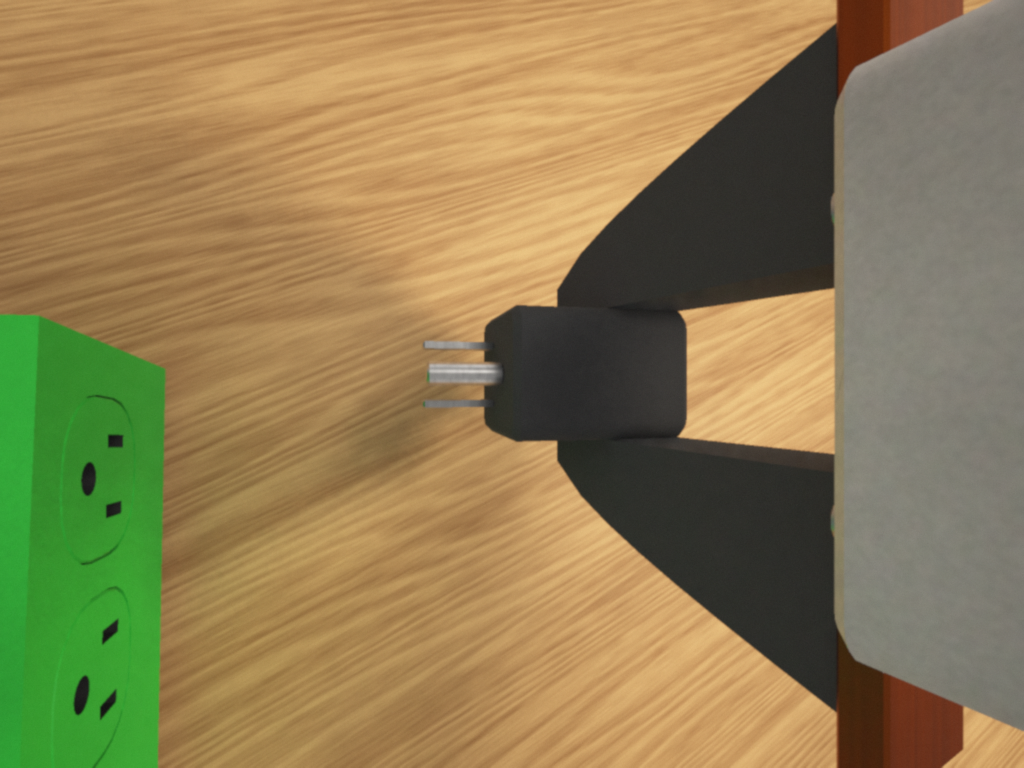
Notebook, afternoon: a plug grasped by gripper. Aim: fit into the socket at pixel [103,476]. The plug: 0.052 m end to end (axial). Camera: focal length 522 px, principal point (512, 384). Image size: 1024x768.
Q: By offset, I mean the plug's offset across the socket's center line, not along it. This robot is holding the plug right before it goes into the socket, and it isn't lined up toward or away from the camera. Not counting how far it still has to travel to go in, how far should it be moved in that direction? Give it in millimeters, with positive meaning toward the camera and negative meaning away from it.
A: -3.7 mm
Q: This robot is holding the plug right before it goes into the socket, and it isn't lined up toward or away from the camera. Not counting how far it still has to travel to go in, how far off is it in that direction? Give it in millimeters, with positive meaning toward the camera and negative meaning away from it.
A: +3.7 mm
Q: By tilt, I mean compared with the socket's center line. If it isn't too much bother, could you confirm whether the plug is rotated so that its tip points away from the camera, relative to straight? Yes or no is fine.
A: Yes
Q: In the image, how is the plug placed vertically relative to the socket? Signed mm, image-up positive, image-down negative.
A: +17.9 mm
